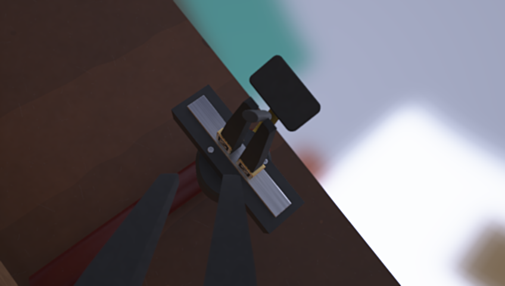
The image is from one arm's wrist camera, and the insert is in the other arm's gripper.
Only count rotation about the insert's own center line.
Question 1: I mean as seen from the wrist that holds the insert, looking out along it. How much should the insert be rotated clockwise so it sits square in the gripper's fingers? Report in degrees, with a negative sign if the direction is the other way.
-28
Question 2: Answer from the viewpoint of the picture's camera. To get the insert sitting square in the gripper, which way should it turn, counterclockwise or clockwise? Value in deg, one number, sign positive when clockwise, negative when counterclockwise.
28
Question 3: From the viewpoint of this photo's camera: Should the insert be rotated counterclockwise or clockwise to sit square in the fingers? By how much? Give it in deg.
28° clockwise
